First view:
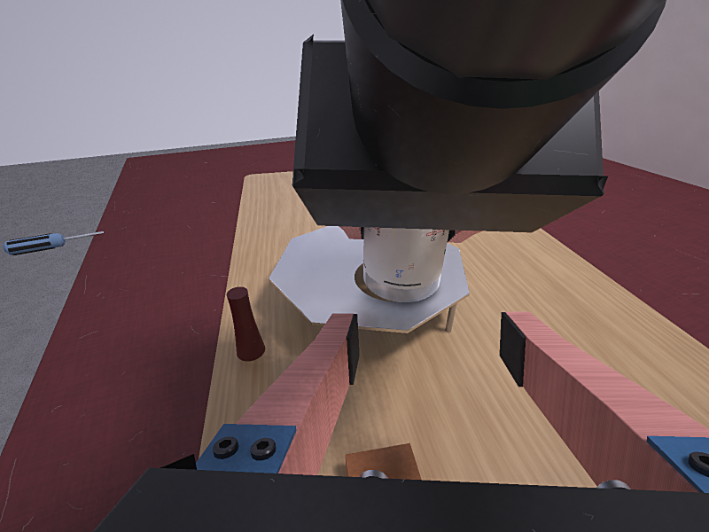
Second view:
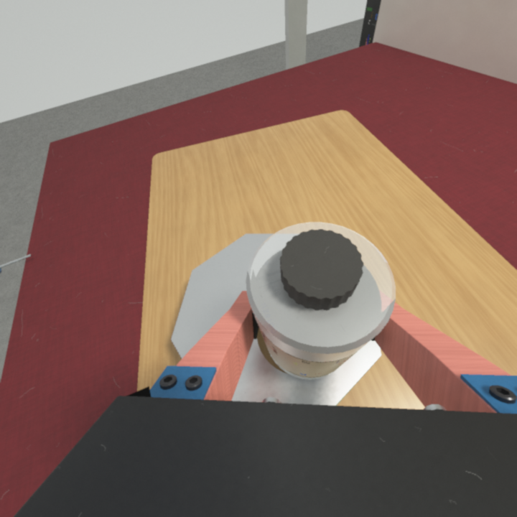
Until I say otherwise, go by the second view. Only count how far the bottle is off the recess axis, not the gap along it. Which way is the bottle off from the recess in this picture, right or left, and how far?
Right, 6.9 mm
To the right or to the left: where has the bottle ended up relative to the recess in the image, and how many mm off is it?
To the right, 6.9 mm
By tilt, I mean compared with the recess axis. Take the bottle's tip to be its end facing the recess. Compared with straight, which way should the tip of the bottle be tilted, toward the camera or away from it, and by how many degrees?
Toward the camera, 3.3°
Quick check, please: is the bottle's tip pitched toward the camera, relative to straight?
No
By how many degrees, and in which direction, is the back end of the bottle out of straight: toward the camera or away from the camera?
3.3°, toward the camera
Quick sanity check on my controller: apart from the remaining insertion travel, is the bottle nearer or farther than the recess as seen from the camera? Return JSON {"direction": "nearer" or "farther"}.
{"direction": "nearer"}
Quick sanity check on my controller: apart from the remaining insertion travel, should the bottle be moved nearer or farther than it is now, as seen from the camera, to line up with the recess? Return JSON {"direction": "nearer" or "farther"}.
{"direction": "farther"}
